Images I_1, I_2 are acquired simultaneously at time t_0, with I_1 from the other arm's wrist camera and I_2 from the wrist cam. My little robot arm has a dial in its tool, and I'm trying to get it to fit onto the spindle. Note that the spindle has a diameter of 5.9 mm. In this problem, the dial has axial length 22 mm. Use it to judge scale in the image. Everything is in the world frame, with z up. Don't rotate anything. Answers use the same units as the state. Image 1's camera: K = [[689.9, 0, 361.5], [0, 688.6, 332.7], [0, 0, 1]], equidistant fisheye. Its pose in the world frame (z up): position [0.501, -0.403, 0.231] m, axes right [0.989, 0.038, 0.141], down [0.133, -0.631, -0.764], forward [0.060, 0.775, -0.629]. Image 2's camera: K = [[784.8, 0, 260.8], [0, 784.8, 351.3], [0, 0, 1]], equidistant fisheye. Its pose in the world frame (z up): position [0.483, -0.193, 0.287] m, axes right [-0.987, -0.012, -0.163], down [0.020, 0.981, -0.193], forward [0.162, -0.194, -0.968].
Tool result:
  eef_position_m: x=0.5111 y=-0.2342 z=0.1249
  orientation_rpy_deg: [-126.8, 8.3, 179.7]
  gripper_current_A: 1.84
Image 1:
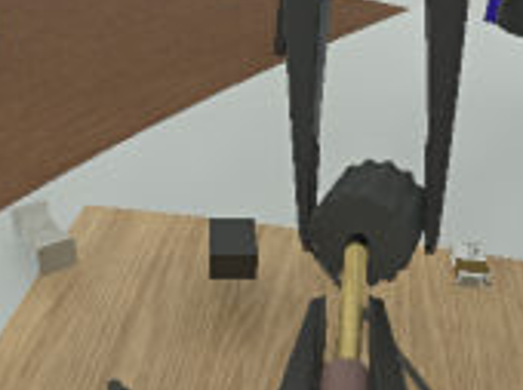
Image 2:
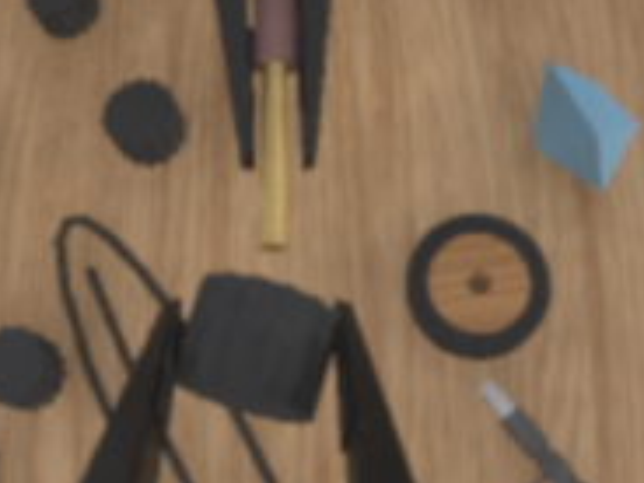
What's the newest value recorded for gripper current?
1.84 A
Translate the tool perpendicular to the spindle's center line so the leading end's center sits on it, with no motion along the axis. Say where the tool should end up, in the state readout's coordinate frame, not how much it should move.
x=0.5105 y=-0.2343 z=0.1285
